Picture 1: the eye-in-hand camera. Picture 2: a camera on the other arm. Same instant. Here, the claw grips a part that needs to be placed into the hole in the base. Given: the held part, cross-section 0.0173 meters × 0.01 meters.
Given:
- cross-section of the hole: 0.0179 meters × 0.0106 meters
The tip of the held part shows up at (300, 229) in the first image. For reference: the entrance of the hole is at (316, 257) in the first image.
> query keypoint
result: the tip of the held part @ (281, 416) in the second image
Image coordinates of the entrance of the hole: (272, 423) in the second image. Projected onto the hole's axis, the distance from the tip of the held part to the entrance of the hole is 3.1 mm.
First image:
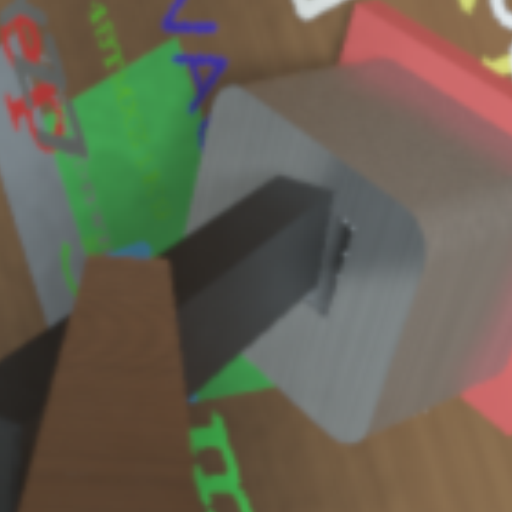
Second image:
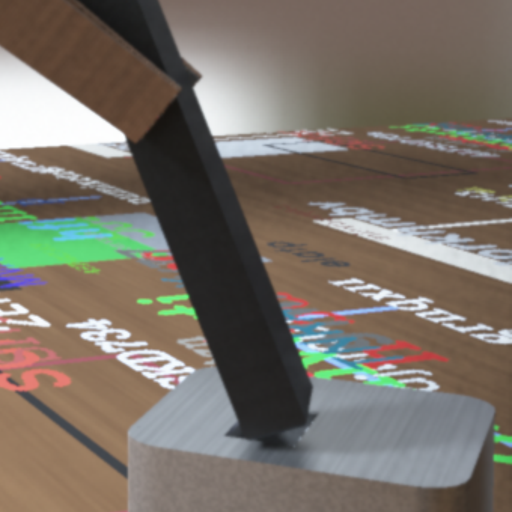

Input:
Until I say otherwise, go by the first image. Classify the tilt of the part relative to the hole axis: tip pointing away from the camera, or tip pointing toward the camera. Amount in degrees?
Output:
Away, 19 deg

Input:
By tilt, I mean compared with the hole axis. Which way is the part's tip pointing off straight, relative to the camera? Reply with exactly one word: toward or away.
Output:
away

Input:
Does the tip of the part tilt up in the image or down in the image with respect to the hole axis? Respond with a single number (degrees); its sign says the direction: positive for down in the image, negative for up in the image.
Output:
-11

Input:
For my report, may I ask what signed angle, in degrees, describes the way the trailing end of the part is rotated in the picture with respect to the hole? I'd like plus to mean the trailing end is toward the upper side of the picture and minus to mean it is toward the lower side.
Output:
-11°

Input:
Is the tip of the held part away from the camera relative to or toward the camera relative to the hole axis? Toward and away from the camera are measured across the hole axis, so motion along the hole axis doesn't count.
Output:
Toward

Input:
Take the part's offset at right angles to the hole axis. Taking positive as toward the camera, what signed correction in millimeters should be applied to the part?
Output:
-1.7 mm

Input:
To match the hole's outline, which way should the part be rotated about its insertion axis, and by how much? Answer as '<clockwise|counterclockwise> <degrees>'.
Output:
clockwise 9

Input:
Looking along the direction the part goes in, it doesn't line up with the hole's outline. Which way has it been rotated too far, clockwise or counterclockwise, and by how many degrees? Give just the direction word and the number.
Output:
counterclockwise 9

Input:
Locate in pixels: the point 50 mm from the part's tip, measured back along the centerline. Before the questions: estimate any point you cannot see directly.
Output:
(144, 349)

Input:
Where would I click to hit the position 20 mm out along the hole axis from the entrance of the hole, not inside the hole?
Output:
(227, 286)

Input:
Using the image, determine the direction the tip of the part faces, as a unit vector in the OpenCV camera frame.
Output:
[0.47, -0.33, 0.82]

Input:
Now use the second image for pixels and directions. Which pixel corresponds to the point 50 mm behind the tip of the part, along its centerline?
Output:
(166, 127)

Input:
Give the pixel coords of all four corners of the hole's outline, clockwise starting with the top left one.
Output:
(254, 403), (317, 412), (292, 445), (226, 435)

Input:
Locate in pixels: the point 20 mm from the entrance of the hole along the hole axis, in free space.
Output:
(273, 304)

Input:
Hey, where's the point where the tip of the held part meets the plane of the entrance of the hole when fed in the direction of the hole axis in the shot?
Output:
(281, 435)

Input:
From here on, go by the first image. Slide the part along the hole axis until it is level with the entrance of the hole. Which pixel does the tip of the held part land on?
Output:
(313, 225)
